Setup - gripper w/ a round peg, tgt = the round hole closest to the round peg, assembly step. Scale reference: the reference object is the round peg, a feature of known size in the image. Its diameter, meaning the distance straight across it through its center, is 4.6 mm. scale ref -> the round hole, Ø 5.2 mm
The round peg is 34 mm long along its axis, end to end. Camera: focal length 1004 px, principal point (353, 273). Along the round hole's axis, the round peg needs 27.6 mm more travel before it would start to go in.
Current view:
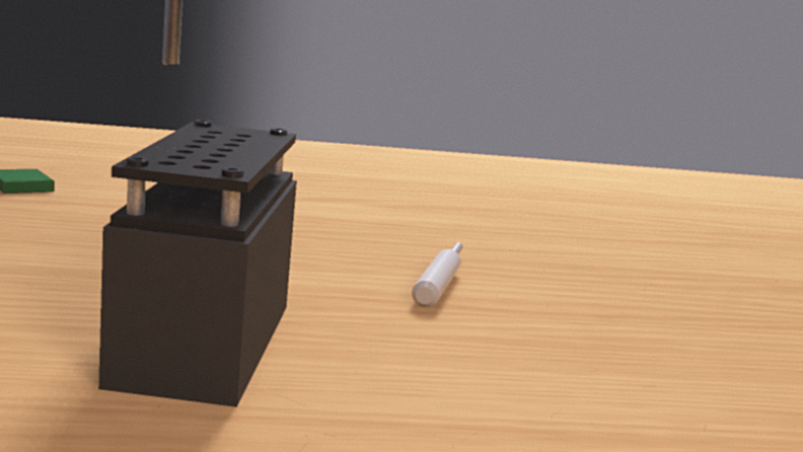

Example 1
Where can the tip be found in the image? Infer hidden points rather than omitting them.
(170, 64)

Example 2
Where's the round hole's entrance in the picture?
(166, 163)

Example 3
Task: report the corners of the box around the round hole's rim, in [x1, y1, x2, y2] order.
[157, 161, 176, 165]

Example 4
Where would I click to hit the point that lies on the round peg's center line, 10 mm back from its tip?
(172, 27)

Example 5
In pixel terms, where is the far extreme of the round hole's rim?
(166, 161)

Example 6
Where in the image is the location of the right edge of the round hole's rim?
(176, 163)

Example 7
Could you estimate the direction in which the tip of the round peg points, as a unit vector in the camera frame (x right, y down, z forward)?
[-0.11, 0.95, 0.30]

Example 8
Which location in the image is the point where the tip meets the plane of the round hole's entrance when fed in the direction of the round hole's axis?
(166, 163)
